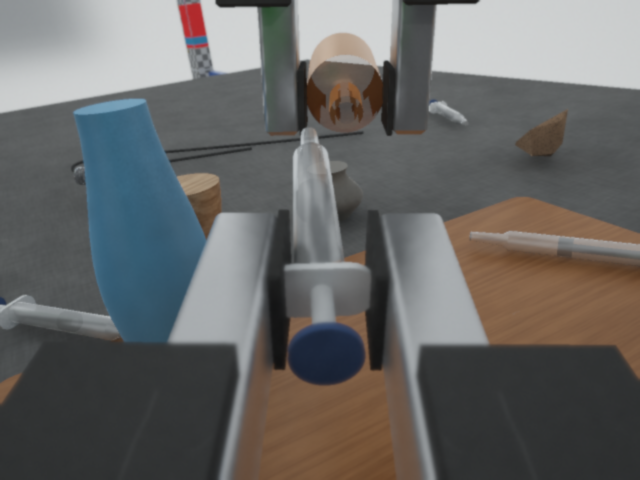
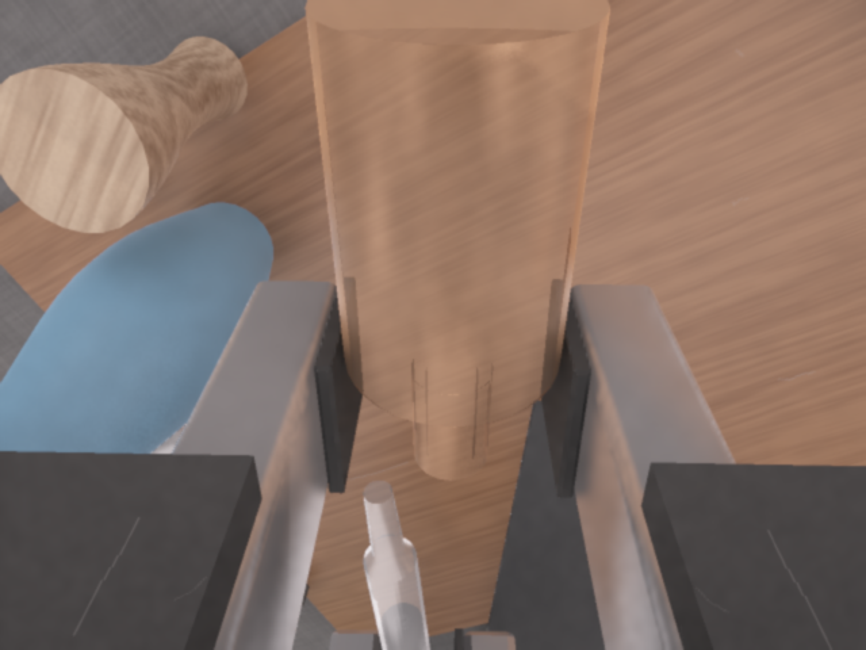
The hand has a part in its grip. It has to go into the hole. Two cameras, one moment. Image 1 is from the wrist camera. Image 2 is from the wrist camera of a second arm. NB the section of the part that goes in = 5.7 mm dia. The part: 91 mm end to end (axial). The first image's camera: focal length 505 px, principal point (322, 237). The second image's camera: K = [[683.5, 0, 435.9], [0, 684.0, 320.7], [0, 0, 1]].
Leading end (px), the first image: (308, 134)
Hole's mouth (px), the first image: (346, 112)
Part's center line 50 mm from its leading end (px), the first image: (315, 218)
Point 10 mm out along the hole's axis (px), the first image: (347, 123)
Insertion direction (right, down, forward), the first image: [0.01, -0.53, 0.85]
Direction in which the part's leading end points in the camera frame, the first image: [-0.05, -0.53, 0.85]
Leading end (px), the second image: (377, 492)
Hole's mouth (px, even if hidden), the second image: (450, 451)
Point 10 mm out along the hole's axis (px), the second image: (450, 495)
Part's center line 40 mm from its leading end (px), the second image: (402, 624)
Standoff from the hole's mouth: 12.5 mm
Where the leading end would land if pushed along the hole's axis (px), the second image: (373, 437)
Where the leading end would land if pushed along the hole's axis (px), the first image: (310, 120)
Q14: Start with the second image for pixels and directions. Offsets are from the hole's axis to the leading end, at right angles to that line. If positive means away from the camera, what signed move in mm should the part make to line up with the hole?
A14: -3.3 mm
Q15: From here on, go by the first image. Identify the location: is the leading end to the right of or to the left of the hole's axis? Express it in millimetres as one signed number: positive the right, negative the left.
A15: -11.4
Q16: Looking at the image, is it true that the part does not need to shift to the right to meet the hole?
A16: No
